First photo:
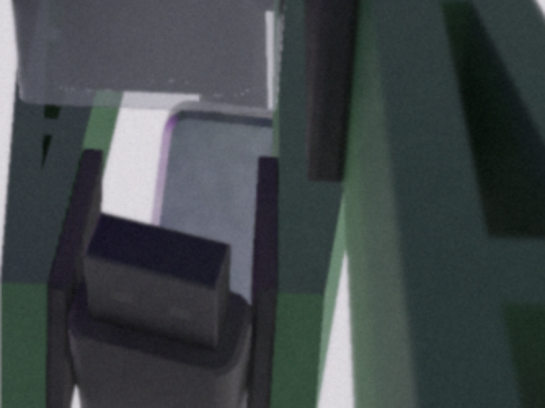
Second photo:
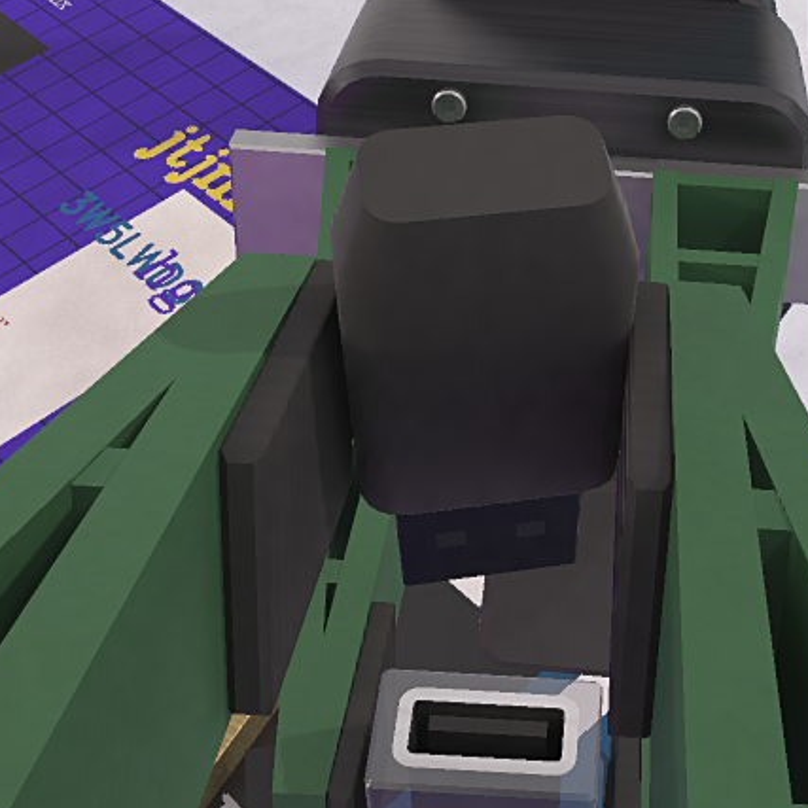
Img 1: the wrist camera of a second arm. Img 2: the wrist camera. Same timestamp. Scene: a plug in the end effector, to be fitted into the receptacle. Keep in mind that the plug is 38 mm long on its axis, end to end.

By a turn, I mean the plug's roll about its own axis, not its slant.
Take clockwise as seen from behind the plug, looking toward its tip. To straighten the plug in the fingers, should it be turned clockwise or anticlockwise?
clockwise

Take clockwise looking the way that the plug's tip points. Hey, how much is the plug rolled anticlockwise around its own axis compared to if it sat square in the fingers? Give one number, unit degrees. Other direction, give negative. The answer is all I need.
13

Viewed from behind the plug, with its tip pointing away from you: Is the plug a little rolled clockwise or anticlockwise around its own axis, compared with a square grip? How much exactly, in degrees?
13° anticlockwise
